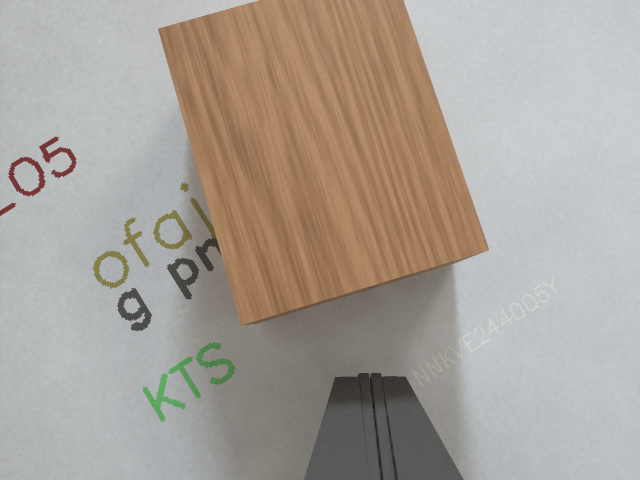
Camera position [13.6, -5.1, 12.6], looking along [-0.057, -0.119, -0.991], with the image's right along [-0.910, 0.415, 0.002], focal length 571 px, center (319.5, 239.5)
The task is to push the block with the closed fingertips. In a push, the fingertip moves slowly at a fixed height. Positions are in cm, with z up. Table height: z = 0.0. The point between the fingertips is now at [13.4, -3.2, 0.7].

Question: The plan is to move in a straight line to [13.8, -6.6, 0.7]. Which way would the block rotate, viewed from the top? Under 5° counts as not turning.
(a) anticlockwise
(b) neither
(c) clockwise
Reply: c

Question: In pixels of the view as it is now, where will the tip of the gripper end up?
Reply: [283, 253]
